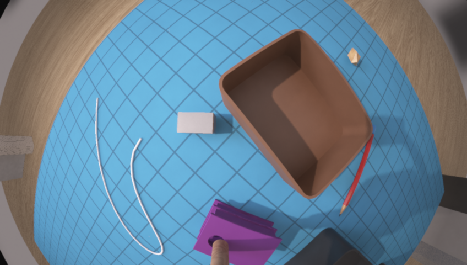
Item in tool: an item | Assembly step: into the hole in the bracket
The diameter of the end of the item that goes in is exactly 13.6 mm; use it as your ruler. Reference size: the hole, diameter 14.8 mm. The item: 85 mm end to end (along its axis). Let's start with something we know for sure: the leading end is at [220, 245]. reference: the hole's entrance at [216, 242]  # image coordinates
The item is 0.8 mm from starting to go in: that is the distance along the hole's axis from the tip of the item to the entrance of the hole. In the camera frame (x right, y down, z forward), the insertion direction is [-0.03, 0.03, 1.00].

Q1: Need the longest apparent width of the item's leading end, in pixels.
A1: 15

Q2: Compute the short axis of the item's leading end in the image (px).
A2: 12

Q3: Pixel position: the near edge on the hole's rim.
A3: [217, 235]

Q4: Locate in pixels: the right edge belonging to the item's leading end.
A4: [228, 246]

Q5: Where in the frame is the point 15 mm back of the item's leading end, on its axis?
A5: [220, 254]

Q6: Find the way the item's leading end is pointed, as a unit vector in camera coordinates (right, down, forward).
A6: [-0.08, 0.11, 0.99]

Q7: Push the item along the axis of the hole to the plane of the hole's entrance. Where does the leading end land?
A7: [220, 245]

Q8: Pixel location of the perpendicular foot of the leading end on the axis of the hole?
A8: [216, 242]

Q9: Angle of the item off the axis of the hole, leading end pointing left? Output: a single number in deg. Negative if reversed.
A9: 2

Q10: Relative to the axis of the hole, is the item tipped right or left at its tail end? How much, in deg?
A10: 2° right

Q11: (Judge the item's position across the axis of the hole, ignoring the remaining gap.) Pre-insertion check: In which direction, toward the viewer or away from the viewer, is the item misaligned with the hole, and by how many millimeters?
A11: Away from the viewer, 2.8 mm

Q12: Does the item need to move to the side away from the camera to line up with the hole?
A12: No

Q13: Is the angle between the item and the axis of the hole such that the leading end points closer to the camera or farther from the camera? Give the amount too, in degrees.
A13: 5° farther
